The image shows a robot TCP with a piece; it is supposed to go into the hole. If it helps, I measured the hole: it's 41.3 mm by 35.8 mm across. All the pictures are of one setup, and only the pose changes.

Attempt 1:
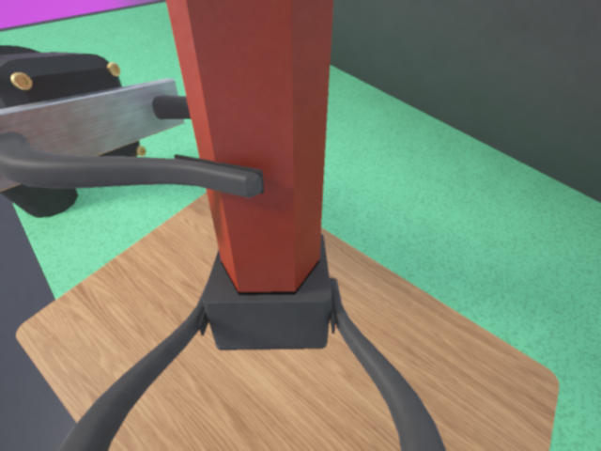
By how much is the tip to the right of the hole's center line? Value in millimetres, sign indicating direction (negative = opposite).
0.0
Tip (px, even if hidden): [270, 260]

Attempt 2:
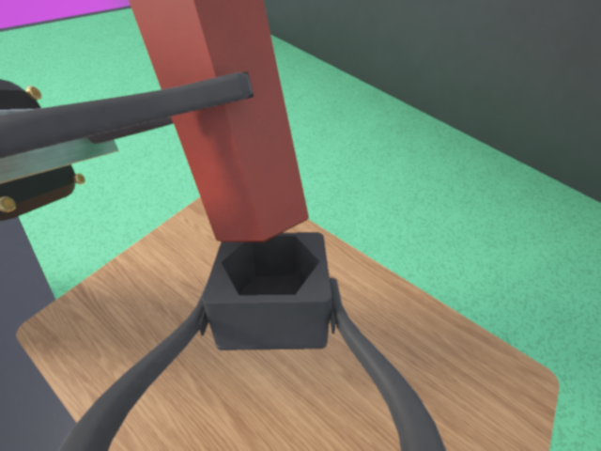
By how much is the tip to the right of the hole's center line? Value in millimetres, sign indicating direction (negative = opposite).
-1.5
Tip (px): [263, 222]

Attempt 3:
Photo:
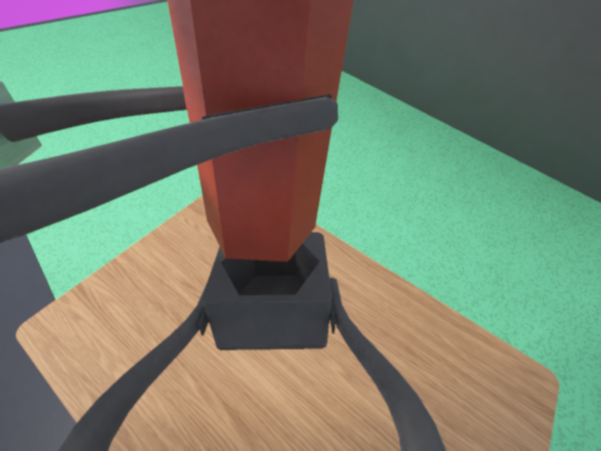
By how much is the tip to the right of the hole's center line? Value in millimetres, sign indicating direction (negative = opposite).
-2.2
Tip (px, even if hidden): [261, 226]

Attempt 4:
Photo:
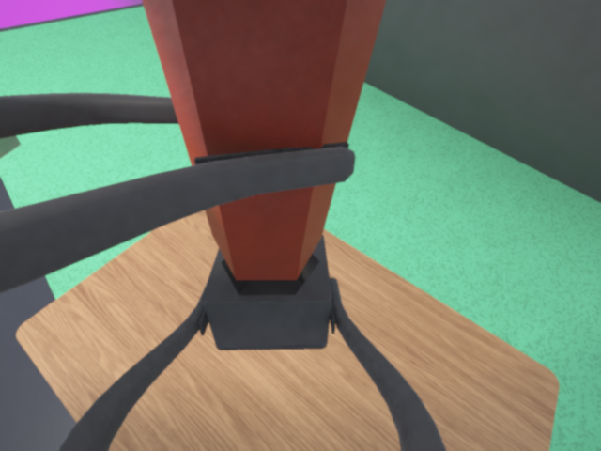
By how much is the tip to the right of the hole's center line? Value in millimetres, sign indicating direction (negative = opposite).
-0.3
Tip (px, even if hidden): [267, 238]

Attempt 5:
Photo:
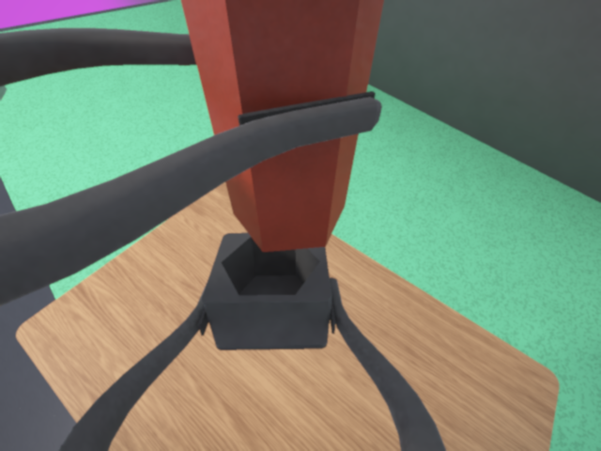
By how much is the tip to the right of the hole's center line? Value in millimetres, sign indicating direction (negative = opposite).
8.6
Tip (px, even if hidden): [290, 212]

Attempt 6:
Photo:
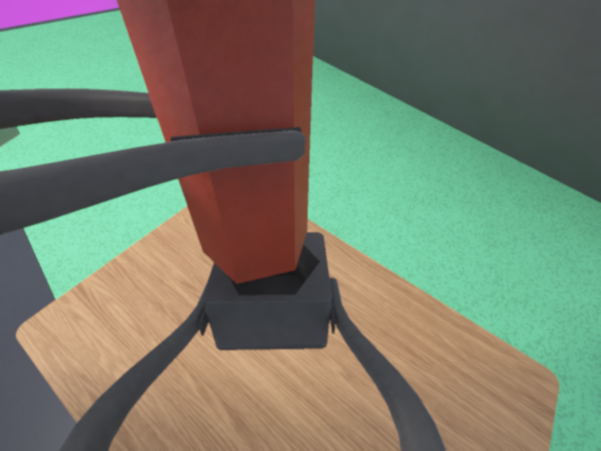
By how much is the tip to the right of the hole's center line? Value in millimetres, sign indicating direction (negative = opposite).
-4.5
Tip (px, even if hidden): [257, 243]

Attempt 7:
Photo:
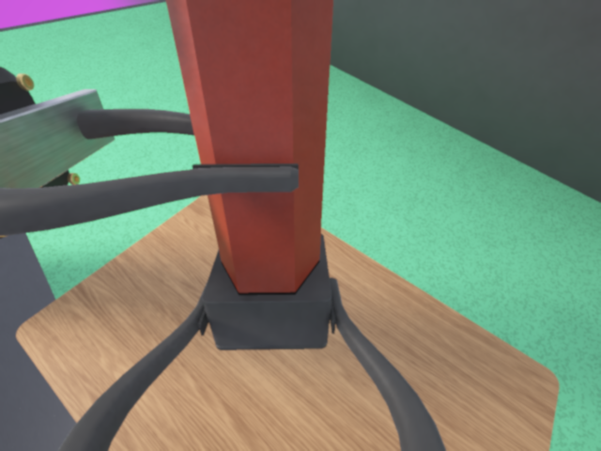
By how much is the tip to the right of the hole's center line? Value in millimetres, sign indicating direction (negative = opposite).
0.0
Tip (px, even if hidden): [270, 261]

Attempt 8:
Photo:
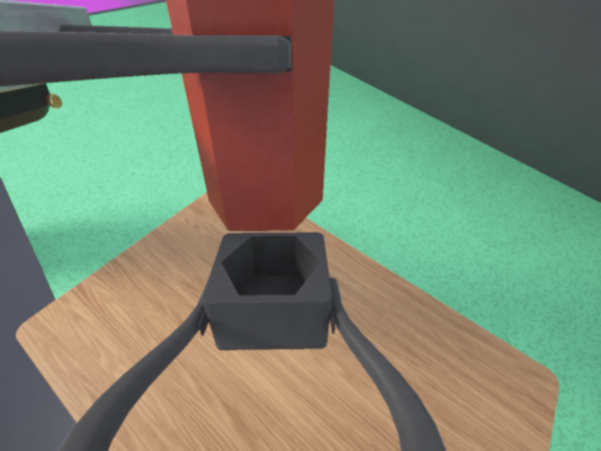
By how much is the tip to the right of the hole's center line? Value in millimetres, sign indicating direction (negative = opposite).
0.1
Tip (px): [266, 203]
